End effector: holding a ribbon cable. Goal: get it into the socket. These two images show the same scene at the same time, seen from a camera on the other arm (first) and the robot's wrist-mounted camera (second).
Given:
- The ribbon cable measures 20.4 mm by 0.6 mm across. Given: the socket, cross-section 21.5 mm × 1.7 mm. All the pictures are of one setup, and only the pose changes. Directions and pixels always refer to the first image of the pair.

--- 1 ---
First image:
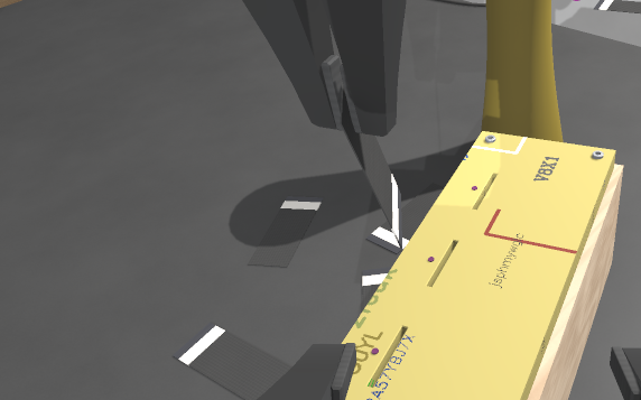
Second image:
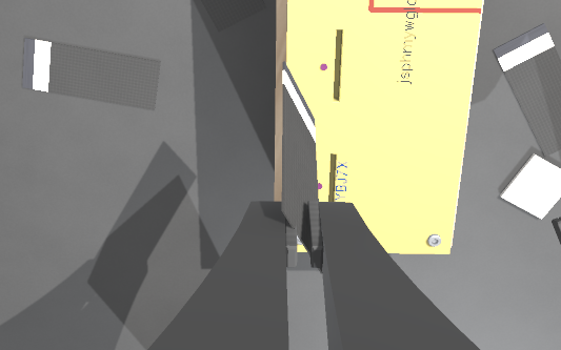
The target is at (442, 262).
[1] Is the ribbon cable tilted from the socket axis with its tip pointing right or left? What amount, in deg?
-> right, 8 degrees
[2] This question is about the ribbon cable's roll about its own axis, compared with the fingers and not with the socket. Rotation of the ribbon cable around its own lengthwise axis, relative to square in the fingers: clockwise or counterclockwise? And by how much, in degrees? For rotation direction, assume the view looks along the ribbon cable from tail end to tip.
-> counterclockwise, 25 degrees
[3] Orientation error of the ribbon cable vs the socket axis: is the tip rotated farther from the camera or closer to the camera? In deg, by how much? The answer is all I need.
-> farther, 13 degrees
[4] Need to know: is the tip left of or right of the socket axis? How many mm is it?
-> left, 10.6 mm
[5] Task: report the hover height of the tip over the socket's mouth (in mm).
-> 16.0 mm

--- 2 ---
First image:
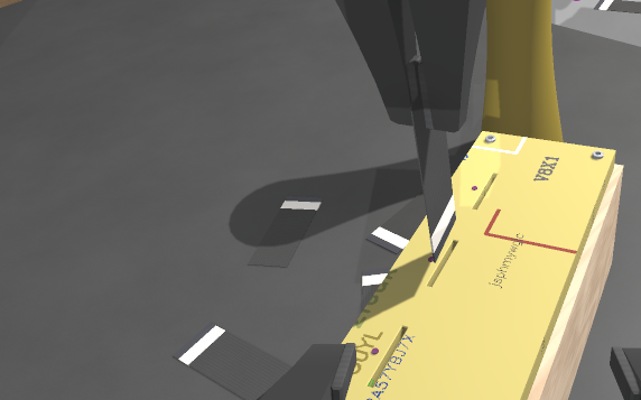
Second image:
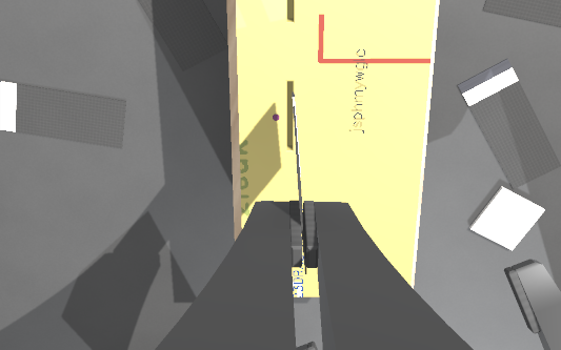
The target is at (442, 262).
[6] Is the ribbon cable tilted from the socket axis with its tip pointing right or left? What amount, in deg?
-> 0 degrees
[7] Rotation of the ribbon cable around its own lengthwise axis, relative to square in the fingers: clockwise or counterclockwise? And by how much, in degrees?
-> counterclockwise, 6 degrees
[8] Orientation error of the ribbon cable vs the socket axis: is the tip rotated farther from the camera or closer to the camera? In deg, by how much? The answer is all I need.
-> 0 degrees
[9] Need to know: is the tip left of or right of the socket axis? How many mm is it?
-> right, 1.8 mm
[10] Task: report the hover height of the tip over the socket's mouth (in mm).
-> 9.1 mm

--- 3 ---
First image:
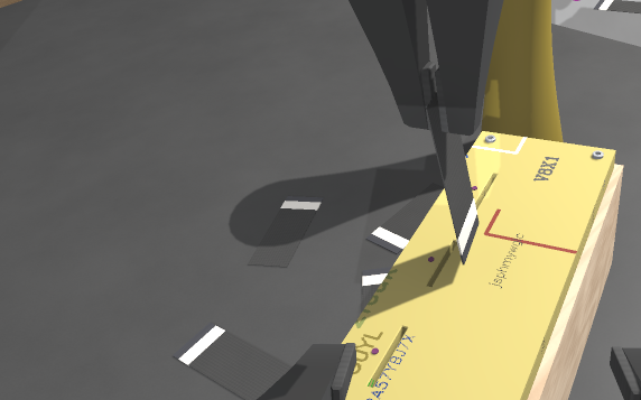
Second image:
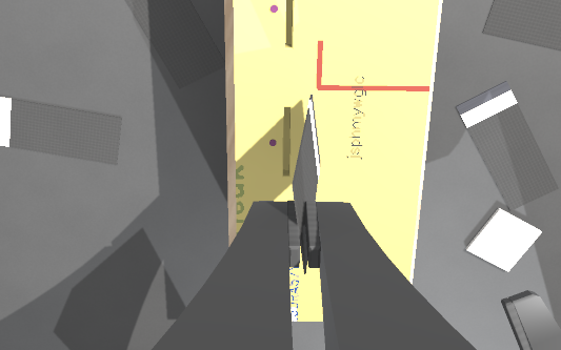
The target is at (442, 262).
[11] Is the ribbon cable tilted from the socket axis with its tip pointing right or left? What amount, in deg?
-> right, 6 degrees
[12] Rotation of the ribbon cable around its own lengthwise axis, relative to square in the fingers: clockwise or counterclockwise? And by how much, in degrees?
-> counterclockwise, 8 degrees
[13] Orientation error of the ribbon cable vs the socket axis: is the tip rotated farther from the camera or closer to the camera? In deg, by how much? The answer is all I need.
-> closer, 4 degrees
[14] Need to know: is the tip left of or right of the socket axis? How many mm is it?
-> right, 9.6 mm
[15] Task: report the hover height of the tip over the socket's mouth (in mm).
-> 4.8 mm

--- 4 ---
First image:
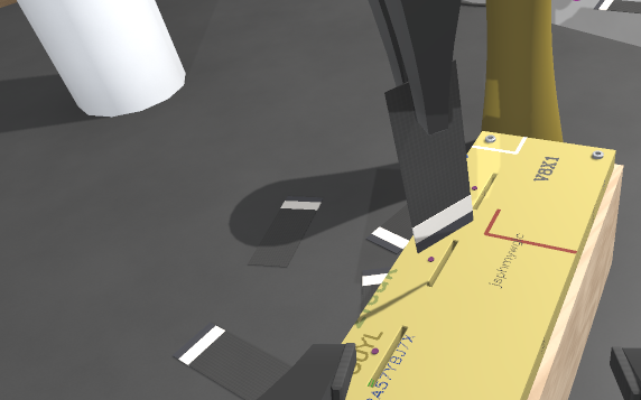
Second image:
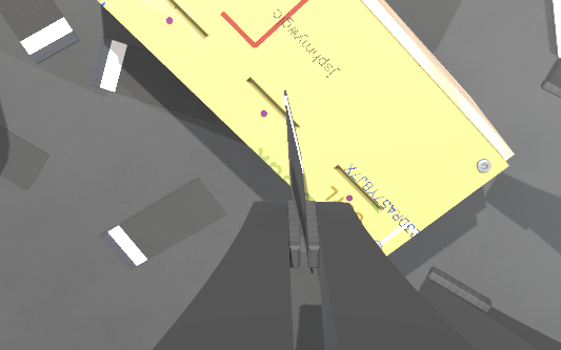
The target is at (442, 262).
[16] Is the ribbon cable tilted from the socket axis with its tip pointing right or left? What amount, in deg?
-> right, 1 degree
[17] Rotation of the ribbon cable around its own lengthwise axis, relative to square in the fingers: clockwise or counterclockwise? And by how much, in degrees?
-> counterclockwise, 13 degrees
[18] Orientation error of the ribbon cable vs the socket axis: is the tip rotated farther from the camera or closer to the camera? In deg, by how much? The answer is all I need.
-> farther, 2 degrees
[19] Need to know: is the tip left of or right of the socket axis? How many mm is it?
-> right, 2.1 mm
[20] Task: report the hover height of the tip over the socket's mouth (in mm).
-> 15.4 mm

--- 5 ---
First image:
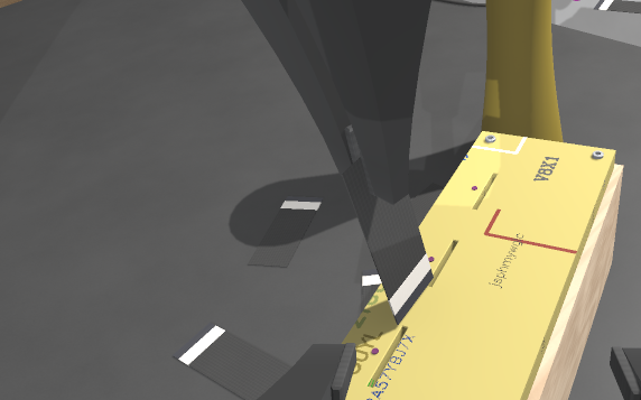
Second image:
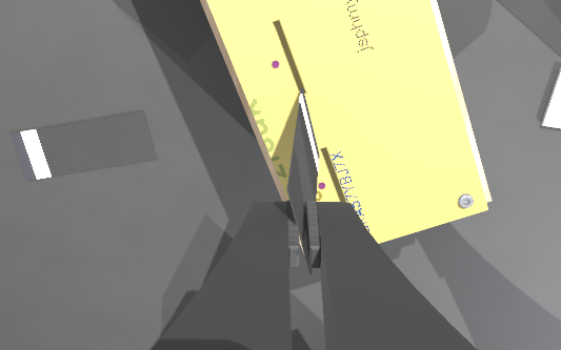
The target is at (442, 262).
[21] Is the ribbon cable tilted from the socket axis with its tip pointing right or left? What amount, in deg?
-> right, 6 degrees
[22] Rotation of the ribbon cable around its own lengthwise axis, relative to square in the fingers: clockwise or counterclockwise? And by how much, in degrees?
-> counterclockwise, 14 degrees
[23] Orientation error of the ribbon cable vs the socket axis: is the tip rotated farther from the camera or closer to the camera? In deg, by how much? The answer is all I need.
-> closer, 3 degrees
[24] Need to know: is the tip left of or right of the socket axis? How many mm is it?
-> left, 9.9 mm
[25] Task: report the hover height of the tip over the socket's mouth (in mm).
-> 1.3 mm
